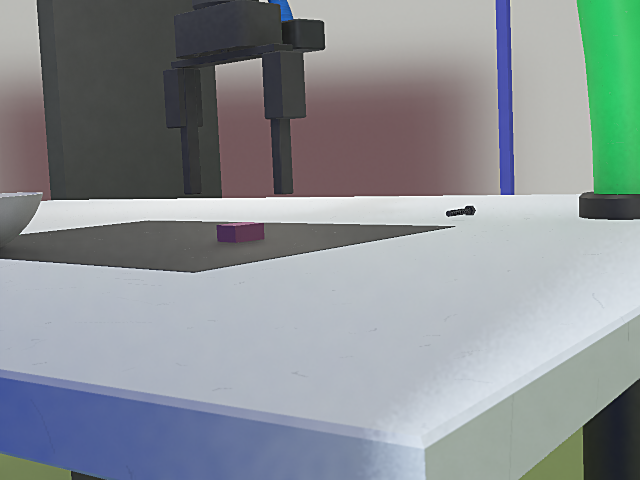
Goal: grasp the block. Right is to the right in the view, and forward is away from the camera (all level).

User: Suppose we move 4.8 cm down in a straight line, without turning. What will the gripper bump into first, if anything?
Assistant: The table
